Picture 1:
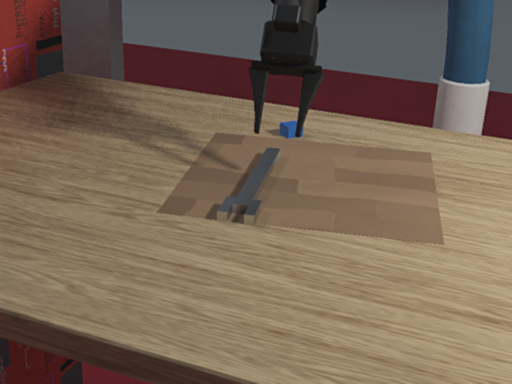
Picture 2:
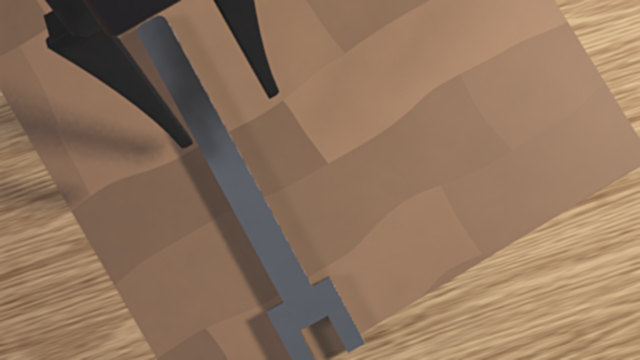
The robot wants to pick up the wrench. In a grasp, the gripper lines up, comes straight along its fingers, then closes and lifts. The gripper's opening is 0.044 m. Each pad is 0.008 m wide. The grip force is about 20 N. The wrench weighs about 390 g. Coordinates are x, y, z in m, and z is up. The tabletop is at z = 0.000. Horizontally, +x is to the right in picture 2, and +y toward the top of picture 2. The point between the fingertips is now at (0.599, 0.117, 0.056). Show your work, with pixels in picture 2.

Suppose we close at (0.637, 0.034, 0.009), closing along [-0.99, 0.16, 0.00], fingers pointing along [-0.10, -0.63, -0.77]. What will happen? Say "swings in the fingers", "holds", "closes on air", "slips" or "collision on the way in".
Open fingertips: (266, 269) and (343, 282)
Their height above the table: 0.009 m
Way in: a finger hits the wrench at (265, 262).
Answer: collision on the way in
